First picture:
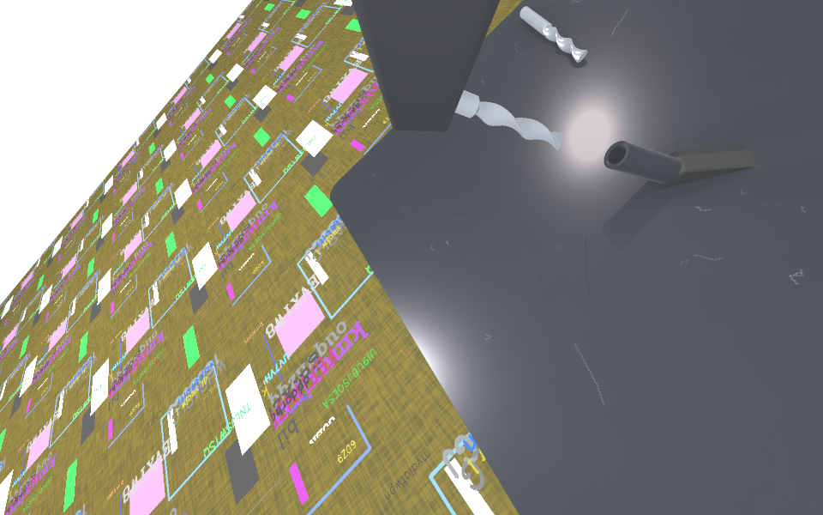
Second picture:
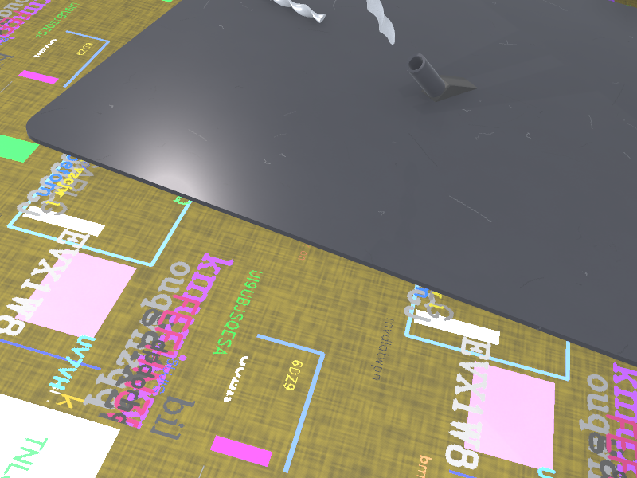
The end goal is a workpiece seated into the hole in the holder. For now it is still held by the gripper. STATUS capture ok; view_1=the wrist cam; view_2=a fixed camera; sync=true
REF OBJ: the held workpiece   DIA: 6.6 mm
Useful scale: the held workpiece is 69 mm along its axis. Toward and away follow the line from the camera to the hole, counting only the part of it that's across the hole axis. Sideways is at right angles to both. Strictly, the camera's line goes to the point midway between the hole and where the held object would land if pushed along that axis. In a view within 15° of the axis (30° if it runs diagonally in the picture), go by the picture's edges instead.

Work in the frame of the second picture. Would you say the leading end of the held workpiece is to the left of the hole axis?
yes

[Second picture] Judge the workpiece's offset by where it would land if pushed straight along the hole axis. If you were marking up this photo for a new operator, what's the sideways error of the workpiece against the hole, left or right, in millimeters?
Left, 1.4 mm

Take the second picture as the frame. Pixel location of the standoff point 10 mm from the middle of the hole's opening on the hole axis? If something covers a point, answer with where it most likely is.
[407, 53]

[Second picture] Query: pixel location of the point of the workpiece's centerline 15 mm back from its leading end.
[381, 20]

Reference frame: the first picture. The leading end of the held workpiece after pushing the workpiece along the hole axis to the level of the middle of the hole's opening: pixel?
[612, 157]

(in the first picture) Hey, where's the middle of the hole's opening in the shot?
[616, 155]

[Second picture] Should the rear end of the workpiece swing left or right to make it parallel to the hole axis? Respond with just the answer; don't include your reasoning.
left

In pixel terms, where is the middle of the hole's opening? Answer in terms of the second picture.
[415, 63]

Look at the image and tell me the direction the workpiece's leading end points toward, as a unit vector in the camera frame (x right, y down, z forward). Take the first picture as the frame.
[0.91, 0.12, 0.40]

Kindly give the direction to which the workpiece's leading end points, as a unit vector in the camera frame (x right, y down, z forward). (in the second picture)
[0.38, 0.33, 0.86]

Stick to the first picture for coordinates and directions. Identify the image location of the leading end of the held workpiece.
[559, 141]

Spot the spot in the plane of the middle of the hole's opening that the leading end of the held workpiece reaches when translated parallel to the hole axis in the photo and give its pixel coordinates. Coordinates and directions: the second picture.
[413, 65]

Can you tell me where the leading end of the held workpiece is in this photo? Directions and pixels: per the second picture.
[391, 38]

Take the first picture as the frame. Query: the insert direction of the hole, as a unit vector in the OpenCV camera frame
[0.95, 0.13, 0.29]

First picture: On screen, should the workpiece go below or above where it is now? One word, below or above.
above
